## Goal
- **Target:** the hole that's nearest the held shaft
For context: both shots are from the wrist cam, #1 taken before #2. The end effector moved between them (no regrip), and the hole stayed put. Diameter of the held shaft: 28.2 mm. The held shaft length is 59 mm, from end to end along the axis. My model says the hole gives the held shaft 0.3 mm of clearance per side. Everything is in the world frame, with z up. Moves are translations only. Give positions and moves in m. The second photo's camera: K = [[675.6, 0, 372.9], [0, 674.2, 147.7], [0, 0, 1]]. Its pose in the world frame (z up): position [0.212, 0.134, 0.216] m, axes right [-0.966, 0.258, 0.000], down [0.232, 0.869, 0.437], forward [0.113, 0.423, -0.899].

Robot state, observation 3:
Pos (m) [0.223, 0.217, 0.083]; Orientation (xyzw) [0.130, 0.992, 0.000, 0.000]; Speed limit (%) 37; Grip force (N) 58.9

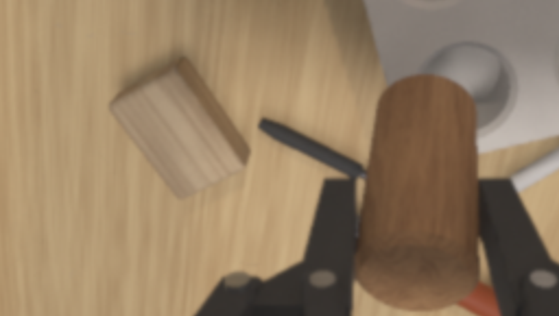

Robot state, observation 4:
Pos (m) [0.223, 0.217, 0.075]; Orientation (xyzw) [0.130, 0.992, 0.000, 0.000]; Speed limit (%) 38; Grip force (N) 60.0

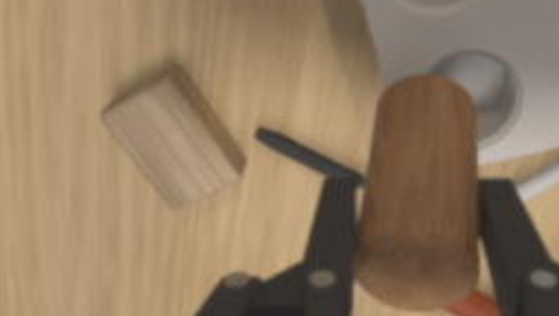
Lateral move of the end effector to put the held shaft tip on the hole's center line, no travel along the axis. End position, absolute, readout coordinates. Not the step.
[0.211, 0.222, 0.075]

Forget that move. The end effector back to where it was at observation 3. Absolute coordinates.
[0.223, 0.217, 0.083]

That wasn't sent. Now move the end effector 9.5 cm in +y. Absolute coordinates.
[0.223, 0.312, 0.075]
